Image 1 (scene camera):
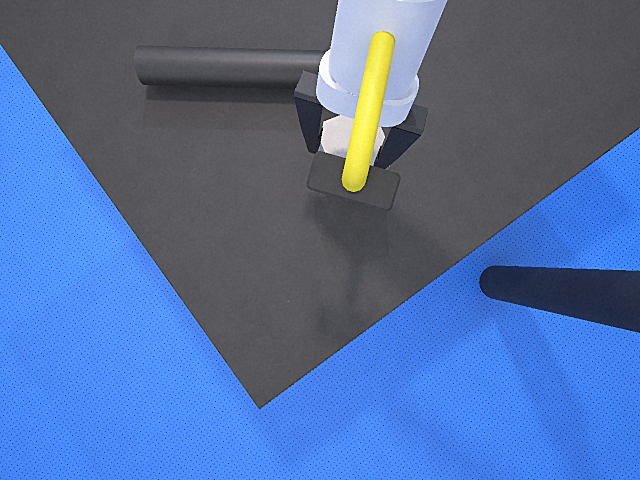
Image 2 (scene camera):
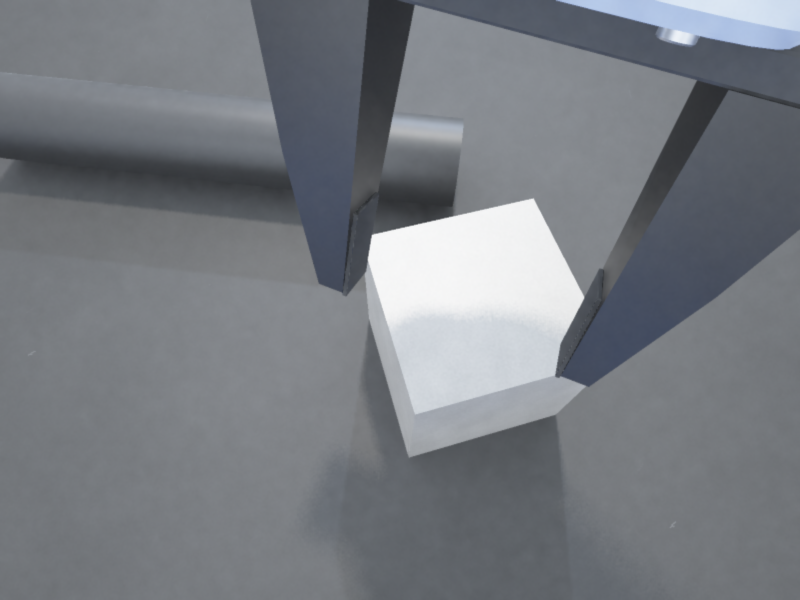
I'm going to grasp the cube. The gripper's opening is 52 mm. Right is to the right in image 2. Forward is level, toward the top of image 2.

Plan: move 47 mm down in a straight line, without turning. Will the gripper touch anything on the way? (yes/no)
yes
